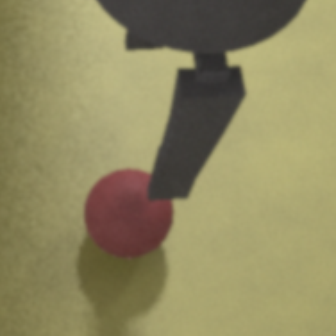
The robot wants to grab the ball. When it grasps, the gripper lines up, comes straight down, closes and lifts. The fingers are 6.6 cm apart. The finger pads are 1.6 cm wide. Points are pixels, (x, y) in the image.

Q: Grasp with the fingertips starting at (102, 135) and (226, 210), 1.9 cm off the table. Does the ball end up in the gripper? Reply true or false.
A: false
